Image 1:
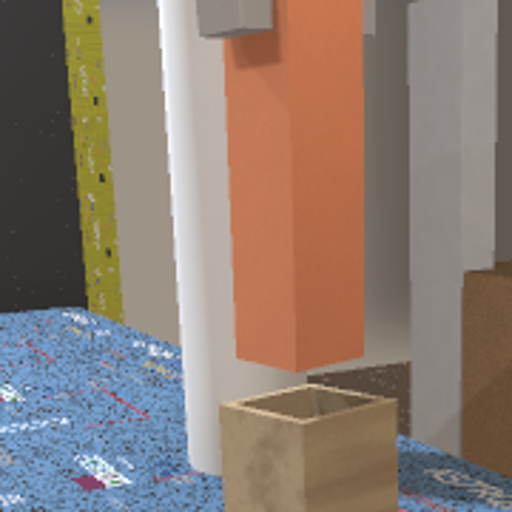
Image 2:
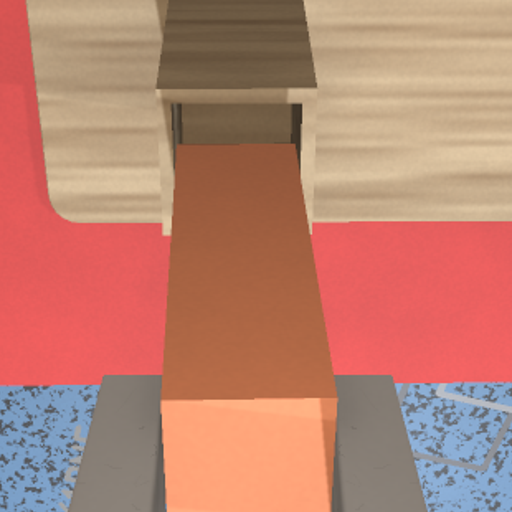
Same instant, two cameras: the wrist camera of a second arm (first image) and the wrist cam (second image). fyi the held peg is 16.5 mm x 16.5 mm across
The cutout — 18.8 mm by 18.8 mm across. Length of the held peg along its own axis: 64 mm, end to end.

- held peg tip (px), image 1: (300, 357)
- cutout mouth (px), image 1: (307, 402)
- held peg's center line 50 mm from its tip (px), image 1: (293, 65)
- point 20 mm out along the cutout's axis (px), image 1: (303, 292)
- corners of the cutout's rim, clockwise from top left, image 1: (234, 403), (310, 386), (380, 400), (303, 419)
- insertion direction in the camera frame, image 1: [0.05, 0.96, 0.27]
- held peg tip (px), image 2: (236, 199)
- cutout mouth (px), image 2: (237, 165)
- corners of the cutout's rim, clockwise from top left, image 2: (171, 103), (302, 102), (298, 222), (176, 223)
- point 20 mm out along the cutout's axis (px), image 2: (237, 227)
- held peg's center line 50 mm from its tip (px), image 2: (245, 390)
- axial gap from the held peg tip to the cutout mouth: 8.1 mm
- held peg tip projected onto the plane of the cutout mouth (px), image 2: (236, 175)
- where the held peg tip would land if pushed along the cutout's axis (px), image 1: (301, 400)
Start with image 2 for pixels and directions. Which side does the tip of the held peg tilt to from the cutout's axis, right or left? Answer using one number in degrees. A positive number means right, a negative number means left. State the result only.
-1
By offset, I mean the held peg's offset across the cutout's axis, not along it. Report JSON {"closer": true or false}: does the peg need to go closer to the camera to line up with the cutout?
{"closer": true}
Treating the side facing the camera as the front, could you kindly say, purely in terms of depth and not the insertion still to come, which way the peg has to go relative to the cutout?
Toward the front
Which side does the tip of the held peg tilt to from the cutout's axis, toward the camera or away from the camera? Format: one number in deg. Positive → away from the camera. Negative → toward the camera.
2
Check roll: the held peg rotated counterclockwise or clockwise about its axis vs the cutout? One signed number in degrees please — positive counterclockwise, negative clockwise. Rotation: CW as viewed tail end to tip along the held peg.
0
